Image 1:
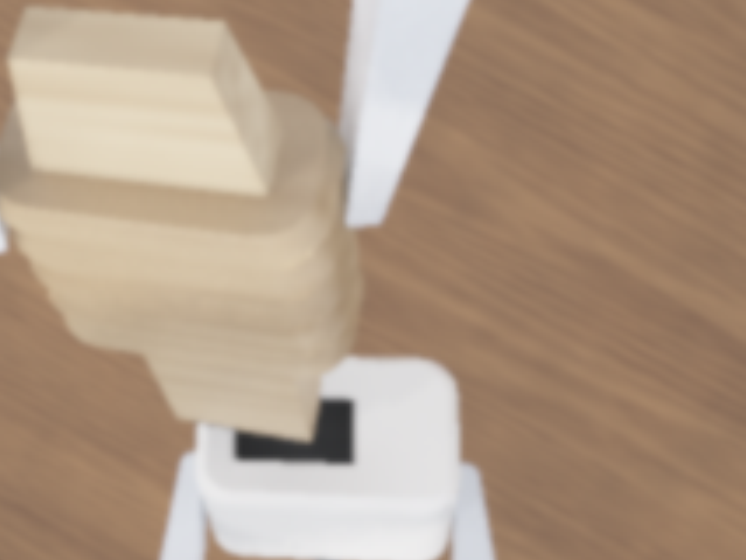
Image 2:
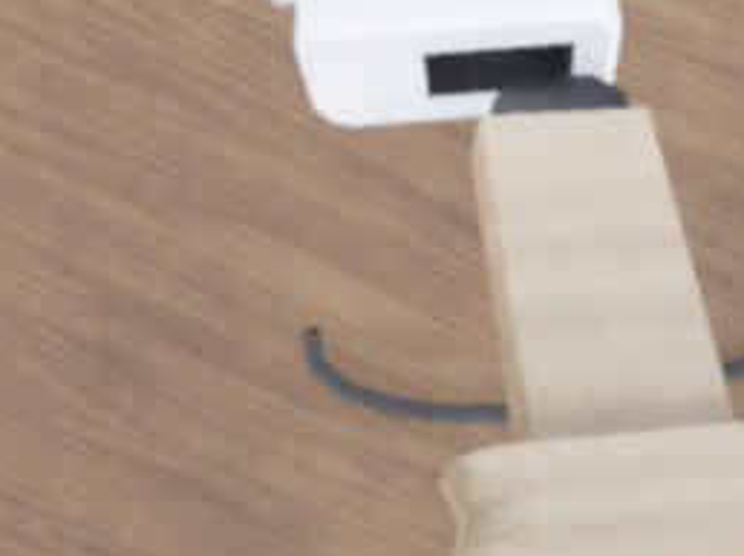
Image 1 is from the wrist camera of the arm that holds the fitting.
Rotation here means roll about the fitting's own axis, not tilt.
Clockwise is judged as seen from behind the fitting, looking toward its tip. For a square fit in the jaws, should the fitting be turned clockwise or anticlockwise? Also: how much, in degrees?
Anticlockwise, 17.2 degrees

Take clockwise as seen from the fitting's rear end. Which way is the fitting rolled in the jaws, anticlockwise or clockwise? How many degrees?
Clockwise, 17.2 degrees

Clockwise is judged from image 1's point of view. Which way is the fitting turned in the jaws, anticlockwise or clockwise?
Clockwise
